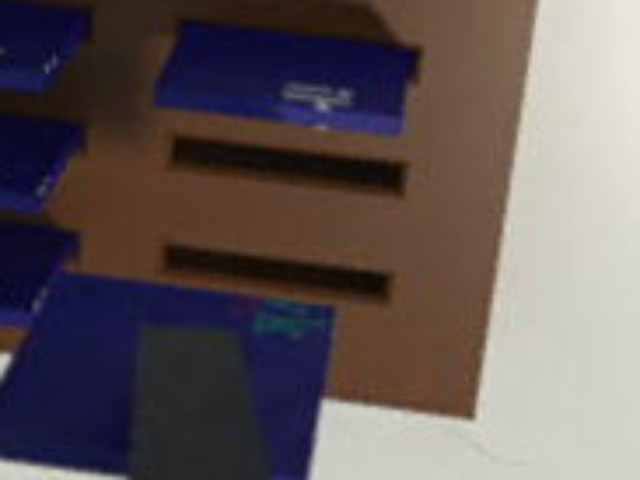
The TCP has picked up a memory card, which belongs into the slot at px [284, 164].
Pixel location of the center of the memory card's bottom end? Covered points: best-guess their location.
(197, 298)
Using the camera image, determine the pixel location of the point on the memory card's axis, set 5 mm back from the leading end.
(189, 320)
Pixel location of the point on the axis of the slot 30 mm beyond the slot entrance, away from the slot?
(250, 282)
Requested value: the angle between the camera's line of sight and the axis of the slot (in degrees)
22°
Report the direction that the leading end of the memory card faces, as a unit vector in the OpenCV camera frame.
[0.15, -0.31, 0.94]
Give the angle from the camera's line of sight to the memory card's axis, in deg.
23°
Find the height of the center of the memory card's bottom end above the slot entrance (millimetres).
40.9 mm
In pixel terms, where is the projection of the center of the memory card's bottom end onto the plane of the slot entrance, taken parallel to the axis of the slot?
(254, 135)
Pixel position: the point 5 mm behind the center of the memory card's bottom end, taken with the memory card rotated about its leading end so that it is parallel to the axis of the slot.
(188, 323)
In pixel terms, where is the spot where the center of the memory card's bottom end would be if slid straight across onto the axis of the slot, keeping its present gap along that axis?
(234, 334)
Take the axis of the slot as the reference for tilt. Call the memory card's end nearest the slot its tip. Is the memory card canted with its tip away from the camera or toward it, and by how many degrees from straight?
Tip away from the camera, 4°
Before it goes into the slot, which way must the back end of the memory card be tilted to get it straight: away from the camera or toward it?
The back end must be tilted 4° away from the camera.
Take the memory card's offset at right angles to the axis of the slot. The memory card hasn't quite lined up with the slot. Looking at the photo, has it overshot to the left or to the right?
It has overshot to the left.
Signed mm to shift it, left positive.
-4.0 mm
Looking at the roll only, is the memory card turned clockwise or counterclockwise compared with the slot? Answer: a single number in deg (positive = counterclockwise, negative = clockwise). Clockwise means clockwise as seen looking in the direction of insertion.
0
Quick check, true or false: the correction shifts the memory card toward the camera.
False
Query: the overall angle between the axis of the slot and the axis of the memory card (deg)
4°
